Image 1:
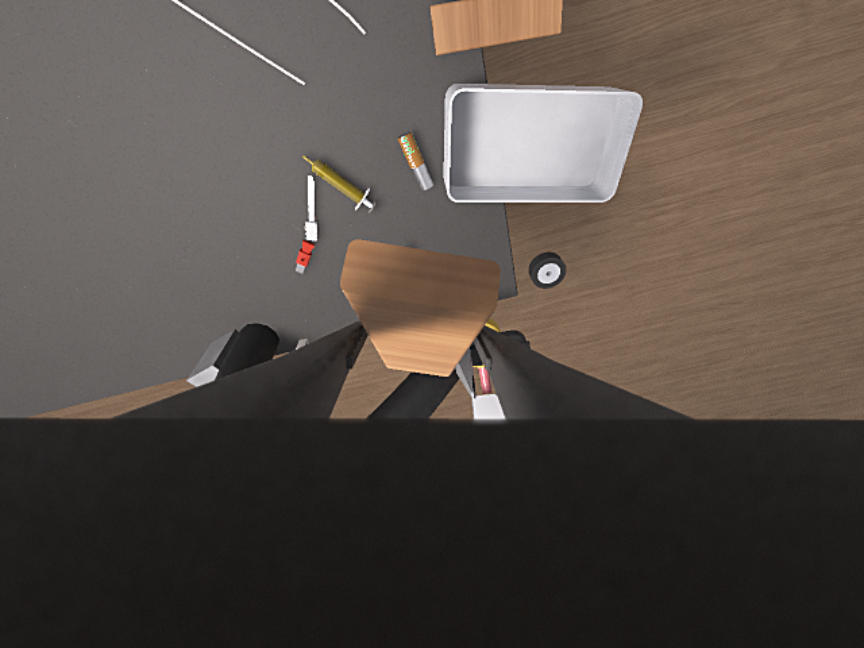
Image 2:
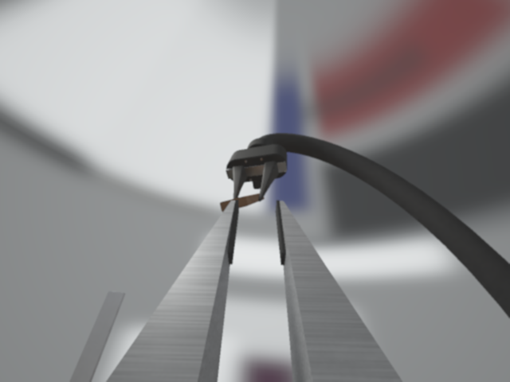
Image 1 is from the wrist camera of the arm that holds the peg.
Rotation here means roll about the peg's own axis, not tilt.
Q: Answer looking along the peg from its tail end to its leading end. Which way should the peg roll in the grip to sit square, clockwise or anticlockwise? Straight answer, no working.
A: Anticlockwise
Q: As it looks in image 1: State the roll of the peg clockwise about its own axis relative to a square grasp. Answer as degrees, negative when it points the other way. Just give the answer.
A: 8
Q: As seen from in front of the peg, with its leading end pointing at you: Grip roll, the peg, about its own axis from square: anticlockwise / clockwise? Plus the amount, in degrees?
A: Anticlockwise, 8 deg
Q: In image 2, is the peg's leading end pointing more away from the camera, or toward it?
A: Toward
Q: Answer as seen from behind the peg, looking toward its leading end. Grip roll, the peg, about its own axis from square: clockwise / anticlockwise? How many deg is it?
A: Clockwise, 8 deg
